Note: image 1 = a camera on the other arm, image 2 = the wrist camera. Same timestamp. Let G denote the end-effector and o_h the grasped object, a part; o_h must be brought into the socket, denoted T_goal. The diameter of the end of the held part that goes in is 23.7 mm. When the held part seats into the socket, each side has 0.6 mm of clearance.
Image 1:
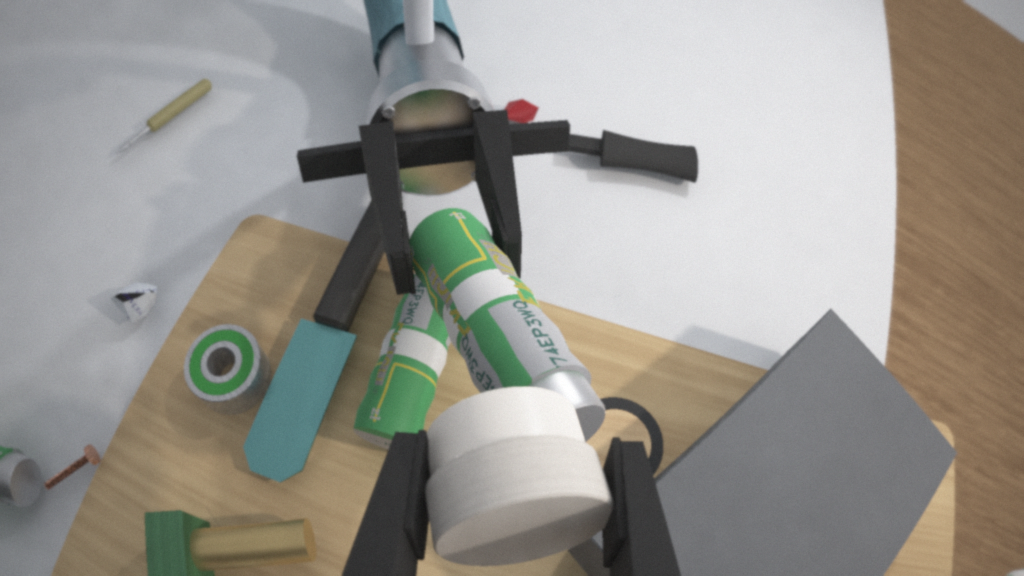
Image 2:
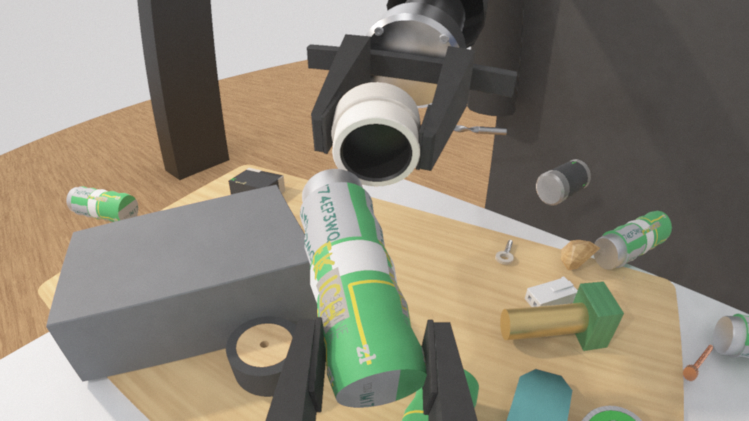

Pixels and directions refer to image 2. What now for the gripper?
Tilt the part's rear end 14° left, pivoting on its tip. Move the part 15.2 mm right and 16.6 mm closer to the camera. Then push it straight in.
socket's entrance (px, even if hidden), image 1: (501, 430)
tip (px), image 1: (565, 435)
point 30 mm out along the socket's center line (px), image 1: (478, 327)
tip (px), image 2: (332, 192)
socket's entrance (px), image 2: (376, 154)
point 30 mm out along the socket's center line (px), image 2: (374, 211)
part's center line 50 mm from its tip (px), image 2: (358, 298)
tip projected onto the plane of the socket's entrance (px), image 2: (333, 184)
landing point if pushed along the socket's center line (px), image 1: (570, 451)
